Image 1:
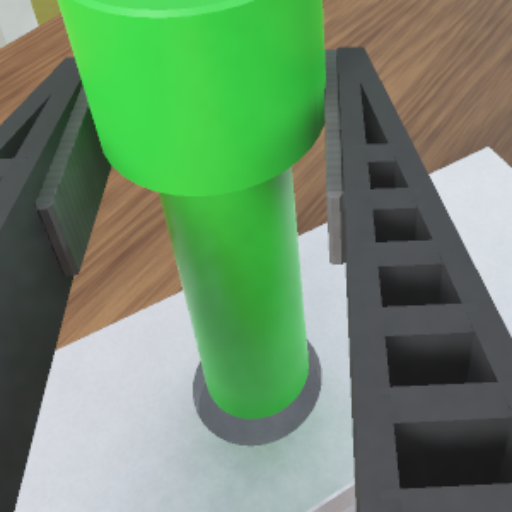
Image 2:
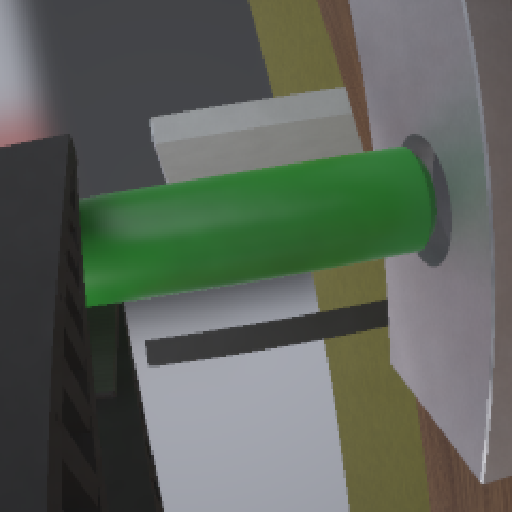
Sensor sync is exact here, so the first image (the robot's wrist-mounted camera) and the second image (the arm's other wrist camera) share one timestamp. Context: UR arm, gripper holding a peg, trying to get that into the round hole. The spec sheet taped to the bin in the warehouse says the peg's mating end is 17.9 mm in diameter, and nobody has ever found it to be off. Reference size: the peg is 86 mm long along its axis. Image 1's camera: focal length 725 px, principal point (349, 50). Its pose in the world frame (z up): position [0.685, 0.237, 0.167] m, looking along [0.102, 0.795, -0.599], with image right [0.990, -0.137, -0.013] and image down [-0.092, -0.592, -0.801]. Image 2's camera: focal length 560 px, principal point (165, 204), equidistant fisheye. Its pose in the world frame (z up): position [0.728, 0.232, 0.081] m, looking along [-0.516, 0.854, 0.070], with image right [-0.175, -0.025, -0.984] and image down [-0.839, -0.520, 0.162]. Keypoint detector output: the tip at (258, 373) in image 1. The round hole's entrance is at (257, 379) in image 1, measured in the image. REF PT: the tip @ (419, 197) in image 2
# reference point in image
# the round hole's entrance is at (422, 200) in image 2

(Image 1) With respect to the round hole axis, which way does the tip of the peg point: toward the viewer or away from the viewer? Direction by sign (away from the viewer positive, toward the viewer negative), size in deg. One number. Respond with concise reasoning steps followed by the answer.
Tip at (258, 373)
50 mm back along its center line: (225, 176)
If it were straight, that would be at (225, 176)
The difference has a component of 0.1 px away from the viewer
At about 5.34 px/mm, that's 0.1 / 5.34 = 0.0 mm
Its rear end leans asin(0.0 / 50) = 0° that way
So: 0
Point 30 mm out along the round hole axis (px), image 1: (240, 274)
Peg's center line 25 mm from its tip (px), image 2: (277, 221)
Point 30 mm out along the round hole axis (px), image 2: (249, 230)
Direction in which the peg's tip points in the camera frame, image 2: [0.98, -0.16, -0.07]
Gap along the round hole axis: 0.2 mm
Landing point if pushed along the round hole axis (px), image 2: (420, 196)
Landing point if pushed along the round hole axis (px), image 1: (258, 374)
